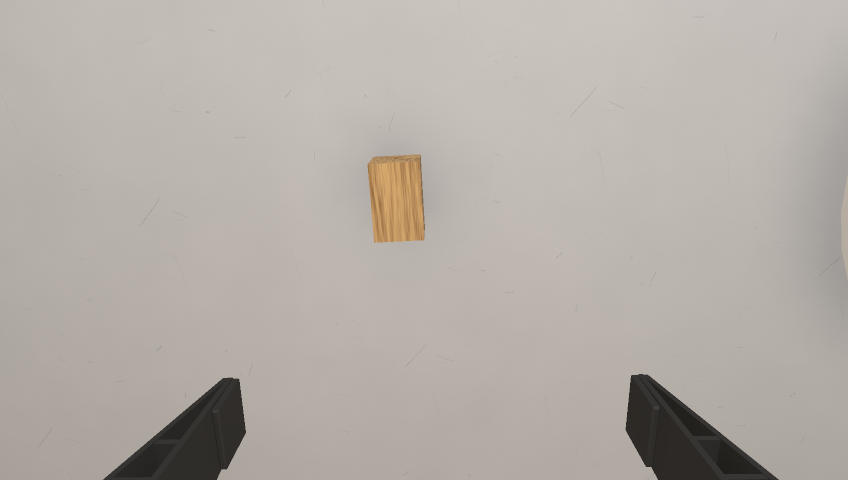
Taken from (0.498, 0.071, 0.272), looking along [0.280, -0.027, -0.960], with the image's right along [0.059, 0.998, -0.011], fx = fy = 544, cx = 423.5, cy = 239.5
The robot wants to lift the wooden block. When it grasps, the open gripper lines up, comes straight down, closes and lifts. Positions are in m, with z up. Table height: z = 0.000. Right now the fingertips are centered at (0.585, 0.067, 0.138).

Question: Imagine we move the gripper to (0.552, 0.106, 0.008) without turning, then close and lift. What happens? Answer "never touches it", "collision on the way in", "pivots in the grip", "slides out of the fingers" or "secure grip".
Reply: collision on the way in
